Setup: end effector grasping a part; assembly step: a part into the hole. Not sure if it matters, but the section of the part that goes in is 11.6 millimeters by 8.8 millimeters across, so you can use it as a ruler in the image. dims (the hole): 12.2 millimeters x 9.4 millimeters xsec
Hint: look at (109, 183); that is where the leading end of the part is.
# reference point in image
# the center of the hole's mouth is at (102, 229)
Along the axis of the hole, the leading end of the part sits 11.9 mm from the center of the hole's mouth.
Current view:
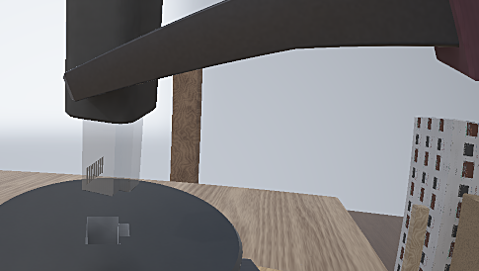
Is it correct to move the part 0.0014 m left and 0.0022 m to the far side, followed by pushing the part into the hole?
No. Turn the part 25 degrees counterclockwise, as seen from its rear end. Then make that move, and push it straight in.
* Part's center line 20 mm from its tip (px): (113, 85)
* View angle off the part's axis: 67 degrees
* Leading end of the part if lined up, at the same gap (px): (102, 179)
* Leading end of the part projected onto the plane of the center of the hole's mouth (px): (109, 234)
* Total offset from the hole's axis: 0.0026 m
